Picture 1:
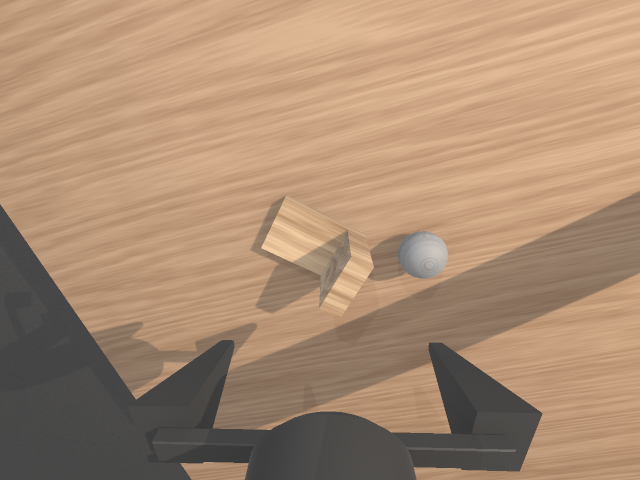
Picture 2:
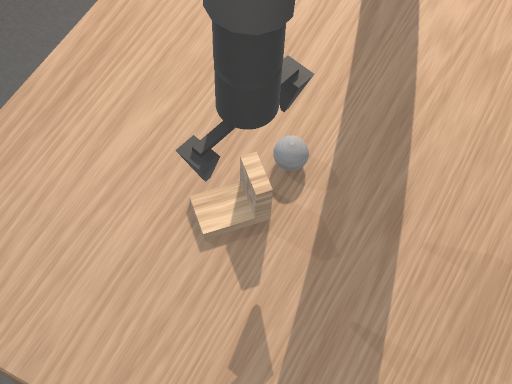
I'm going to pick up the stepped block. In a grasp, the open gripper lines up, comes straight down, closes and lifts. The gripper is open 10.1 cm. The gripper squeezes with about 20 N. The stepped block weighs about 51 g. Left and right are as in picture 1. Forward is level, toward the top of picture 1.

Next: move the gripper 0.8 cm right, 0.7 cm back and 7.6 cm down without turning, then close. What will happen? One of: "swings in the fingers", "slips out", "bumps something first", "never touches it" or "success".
success
